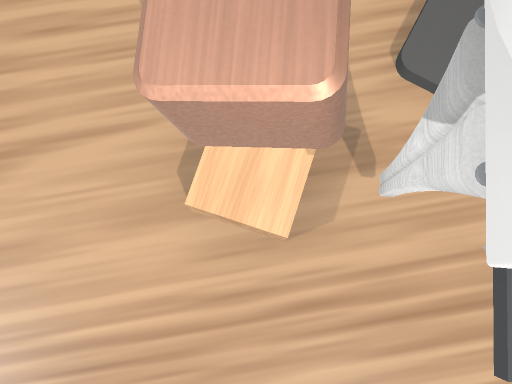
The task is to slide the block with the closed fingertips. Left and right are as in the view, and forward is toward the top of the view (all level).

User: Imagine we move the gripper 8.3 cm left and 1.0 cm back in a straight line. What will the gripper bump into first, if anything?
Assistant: The block
